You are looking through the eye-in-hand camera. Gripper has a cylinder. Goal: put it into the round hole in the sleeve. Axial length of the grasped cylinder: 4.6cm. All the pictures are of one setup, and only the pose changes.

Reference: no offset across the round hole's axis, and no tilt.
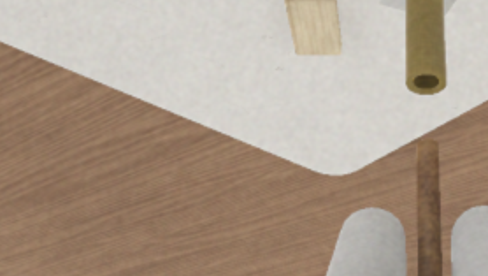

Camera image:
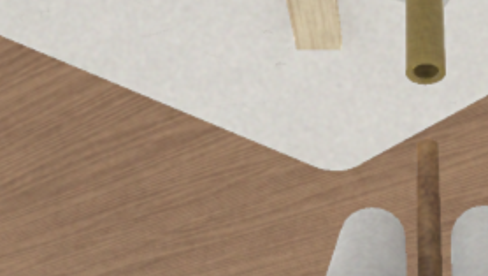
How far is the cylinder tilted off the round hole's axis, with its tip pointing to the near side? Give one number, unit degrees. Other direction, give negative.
0

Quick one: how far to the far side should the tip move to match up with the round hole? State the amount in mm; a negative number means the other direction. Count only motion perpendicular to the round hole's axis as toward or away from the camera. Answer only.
+0.3
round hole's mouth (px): (425,72)
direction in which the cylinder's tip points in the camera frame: [-0.02, -0.86, 0.51]
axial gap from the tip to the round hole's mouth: 18.8 mm

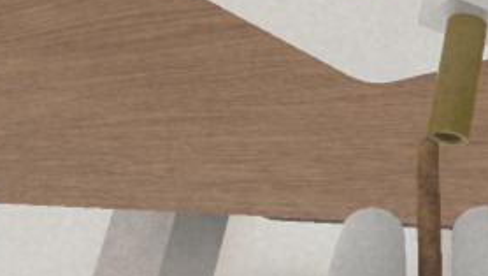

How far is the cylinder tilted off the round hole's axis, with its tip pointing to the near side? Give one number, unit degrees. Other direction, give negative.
-13

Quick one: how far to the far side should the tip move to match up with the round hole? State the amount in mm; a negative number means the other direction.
-1.5
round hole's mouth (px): (447,138)
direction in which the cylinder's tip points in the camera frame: [-0.01, -0.86, 0.50]
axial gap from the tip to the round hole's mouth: 1.1 mm

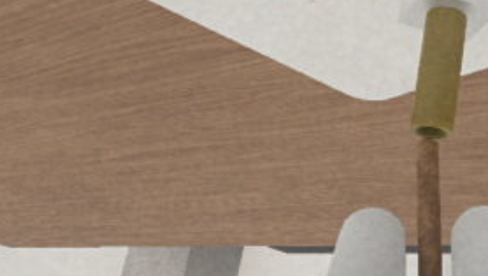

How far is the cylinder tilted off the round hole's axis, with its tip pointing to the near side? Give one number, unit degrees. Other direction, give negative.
-11

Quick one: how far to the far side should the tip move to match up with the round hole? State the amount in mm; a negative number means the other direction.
-4.4
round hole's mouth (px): (431,132)
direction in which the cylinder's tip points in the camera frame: [-0.01, -0.86, 0.50]
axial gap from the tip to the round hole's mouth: 0.5 mm

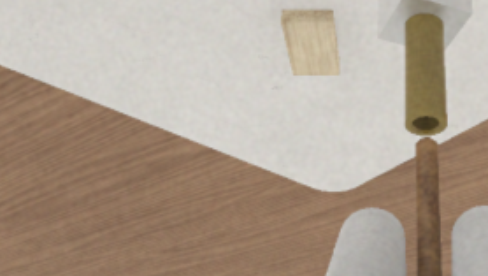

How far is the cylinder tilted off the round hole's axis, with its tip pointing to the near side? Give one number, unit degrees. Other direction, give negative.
+1

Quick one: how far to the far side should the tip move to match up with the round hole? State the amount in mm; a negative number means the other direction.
-0.3
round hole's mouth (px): (426,125)
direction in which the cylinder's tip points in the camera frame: [-0.02, -0.87, 0.49]
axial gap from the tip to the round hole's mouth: 3.9 mm

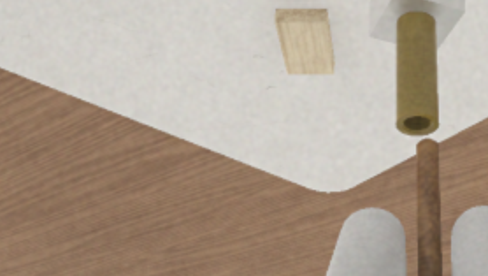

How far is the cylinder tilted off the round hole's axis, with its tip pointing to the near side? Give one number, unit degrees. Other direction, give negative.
0

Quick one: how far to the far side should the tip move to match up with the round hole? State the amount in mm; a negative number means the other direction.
-3.4
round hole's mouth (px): (417,125)
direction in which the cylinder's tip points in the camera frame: [-0.01, -0.86, 0.50]
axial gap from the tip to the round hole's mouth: 2.2 mm

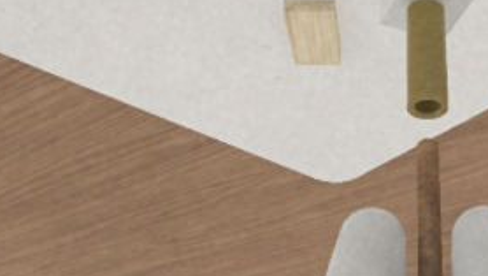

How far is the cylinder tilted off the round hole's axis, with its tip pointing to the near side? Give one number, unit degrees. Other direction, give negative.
0

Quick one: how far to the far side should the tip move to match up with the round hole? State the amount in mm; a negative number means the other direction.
+0.1
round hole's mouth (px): (427,108)
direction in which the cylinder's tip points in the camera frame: [-0.01, -0.87, 0.50]
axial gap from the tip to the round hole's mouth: 8.6 mm

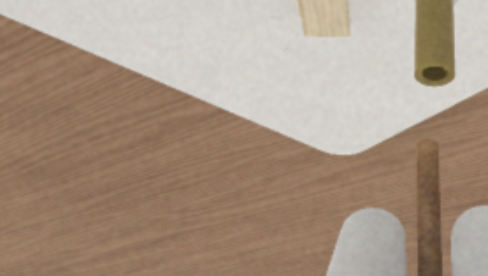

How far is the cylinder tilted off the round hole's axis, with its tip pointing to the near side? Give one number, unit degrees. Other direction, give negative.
-2

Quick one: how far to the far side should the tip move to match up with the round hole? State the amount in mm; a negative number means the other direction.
-0.6
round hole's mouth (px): (434,75)
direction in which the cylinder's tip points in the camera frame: [-0.01, -0.86, 0.50]
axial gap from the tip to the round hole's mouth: 17.0 mm
